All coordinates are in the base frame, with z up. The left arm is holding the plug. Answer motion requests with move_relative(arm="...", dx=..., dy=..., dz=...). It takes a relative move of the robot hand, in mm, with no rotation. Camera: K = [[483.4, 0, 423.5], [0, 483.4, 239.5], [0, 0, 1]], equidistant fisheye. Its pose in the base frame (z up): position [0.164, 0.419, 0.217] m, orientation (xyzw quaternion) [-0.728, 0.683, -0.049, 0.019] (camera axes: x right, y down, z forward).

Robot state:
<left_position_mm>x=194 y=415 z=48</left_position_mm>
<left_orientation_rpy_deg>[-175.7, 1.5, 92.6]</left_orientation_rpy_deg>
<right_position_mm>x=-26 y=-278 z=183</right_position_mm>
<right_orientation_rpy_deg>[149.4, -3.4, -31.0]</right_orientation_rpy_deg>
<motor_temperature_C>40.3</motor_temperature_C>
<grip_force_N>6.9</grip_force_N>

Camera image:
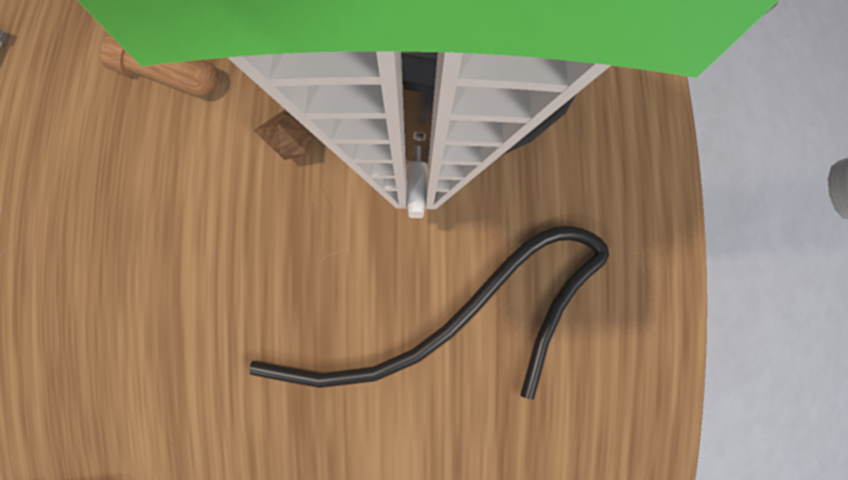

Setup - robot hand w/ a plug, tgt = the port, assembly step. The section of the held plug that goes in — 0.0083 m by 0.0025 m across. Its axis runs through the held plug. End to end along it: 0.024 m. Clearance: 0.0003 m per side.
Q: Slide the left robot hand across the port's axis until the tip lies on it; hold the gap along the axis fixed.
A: move_relative(arm="left", dx=0, dy=0, dz=-1)
